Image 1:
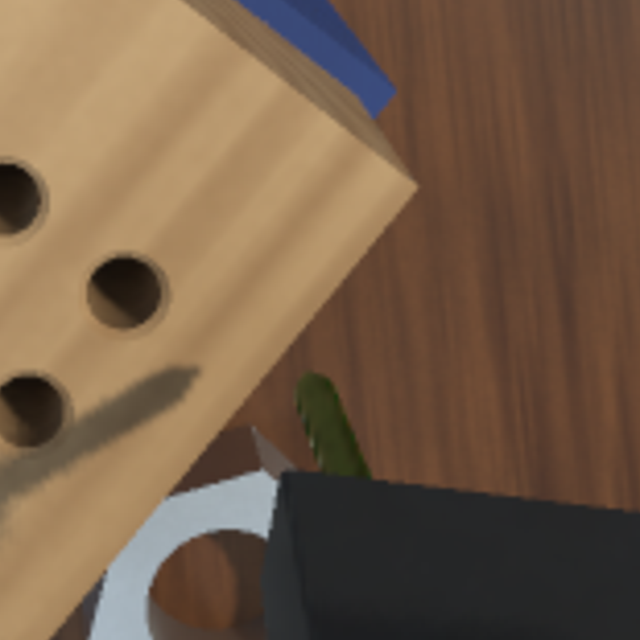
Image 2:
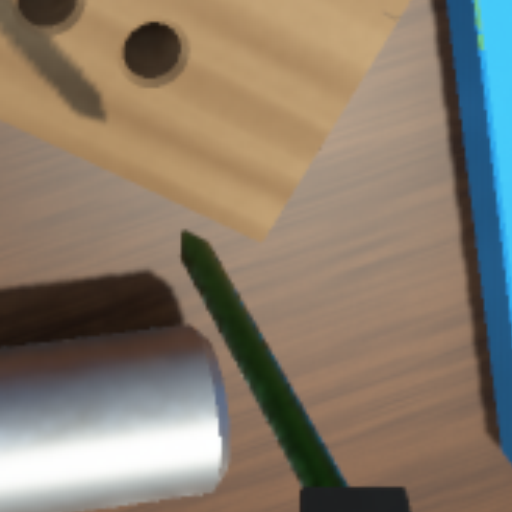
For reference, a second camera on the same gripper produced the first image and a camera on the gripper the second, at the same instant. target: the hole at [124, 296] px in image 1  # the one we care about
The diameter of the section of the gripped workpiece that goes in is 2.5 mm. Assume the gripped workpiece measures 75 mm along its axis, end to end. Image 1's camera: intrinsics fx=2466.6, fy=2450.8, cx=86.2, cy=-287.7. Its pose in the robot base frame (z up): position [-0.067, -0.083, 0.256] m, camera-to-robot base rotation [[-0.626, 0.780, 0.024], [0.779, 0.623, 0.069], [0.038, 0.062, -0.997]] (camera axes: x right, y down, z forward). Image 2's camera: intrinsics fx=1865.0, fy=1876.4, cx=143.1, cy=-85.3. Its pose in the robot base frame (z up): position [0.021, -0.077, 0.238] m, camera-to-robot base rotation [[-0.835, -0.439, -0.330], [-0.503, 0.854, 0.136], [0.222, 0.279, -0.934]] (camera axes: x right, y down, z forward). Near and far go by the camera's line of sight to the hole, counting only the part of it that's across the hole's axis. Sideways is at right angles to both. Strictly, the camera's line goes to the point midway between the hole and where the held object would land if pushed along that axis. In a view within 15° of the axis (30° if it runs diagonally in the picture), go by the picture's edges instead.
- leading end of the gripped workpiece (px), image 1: (306, 373)
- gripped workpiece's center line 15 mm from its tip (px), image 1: (341, 463)
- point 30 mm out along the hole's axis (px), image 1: (154, 465)
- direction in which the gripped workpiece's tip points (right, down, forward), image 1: [-0.04, -0.06, 1.00]
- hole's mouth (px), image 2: (153, 53)
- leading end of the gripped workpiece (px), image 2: (184, 231)
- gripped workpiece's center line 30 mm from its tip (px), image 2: (300, 442)
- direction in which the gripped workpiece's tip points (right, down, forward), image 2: [-0.22, -0.28, 0.93]
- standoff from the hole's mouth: 11.1 mm
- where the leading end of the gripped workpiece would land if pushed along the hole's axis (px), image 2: (151, 173)
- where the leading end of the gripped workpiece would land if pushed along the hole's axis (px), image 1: (285, 317)
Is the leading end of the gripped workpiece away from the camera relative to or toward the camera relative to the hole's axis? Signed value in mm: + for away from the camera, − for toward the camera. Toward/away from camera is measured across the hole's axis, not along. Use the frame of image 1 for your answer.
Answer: 4.3
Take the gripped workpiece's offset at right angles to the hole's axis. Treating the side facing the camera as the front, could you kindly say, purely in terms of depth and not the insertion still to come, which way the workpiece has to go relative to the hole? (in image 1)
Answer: Toward the front
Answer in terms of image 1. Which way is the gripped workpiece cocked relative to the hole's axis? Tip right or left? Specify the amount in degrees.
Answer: 0 degrees
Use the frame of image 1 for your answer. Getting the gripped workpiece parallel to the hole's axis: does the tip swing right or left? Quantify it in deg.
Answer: 0 degrees
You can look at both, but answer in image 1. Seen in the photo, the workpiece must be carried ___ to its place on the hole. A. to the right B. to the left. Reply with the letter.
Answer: B
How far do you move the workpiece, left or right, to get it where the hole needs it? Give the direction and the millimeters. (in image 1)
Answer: 9.7 mm left
